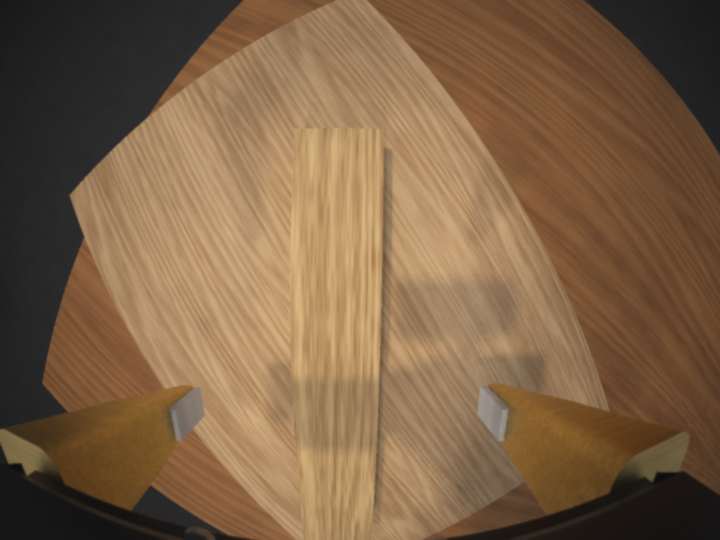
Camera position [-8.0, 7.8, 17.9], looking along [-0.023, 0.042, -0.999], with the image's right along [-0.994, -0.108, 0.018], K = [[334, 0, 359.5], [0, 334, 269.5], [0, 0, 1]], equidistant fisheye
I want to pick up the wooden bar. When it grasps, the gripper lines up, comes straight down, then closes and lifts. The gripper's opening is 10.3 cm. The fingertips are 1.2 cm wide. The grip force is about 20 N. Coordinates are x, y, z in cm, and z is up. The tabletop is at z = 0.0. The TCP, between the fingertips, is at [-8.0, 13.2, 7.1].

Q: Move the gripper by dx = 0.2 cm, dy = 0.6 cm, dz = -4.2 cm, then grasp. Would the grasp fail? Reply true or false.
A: true

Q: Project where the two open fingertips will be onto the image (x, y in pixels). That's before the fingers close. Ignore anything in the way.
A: [234, 377] and [443, 376]
